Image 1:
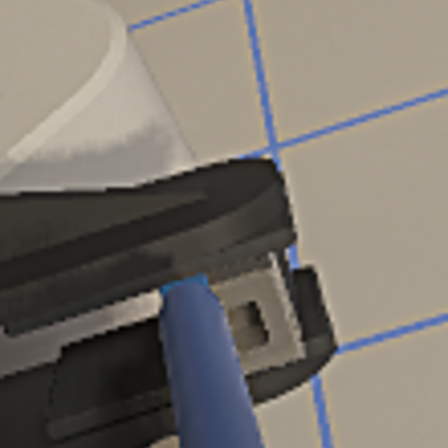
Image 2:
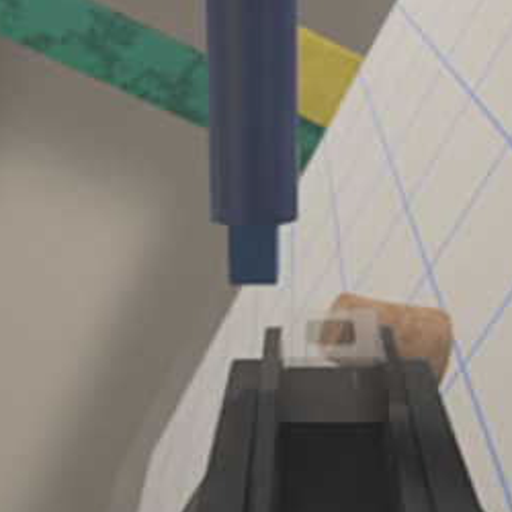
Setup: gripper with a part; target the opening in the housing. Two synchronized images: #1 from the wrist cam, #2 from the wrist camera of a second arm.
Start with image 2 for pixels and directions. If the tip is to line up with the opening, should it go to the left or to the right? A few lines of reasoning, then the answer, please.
Tip at [255, 277], opening at [330, 331]
Gap along the axis ≈ 7.5 mm
Pushed straight in, it lands at [256, 346]
Its miss has a component of 74.2 px to the left
Scale that way ≈ 9.99 px/mm
Offset = 74.2 / 9.99 = 7.4 mm
Answer: right

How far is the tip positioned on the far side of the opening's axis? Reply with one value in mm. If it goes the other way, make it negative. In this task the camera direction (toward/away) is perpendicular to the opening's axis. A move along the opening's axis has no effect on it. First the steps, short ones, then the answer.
Image 2: tip at [255, 277], opening at [330, 331]
Image 1: tip at [188, 301], opening at [240, 328]
Let g be the gap along the axis, d the offset away from image 2's camera, and s the offset to the right in image 2
s ≈ -7.4 mm
In image 2 it looks 4.9 mm out along the axis: 0.86 g + 0.5 d + 0.03 s = 4.9
In image 1 it looks -4.8 mm across the axis (right is positive): 0.95 d + 0.3 s = -4.8
Solving: g = 7.5 mm, d = -2.7 mm
Answer: -2.7

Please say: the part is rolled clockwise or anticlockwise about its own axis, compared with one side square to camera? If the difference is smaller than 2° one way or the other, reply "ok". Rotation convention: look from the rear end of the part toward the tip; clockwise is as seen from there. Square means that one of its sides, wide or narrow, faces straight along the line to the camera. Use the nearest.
clockwise

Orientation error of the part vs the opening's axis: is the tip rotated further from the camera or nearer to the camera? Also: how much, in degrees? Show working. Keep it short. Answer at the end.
Tip at [255, 277]
20 mm back along its center line: [252, 67]
If it were straight, that would be at [250, 70]
The difference has a component of 4.2 px further from the camera
At about 2.06 px/mm, that's 4.2 / 2.06 = 2.0 mm
Its rear end leans asin(2.0 / 20) = 6° that way, so its tip points nearer to the camera
Answer: 6° nearer
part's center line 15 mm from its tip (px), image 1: [203, 364]
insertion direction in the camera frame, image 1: [0.01, -0.24, 0.97]
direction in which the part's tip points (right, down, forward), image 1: [-0.09, -0.21, 0.97]
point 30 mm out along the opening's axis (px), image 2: [333, 37]
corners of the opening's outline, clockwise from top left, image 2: [306, 319], [353, 319], [356, 345], [306, 345]
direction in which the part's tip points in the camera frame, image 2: [0.00, 0.98, 0.17]
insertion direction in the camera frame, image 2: [0.00, 0.96, 0.27]
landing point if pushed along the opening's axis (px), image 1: [189, 272]
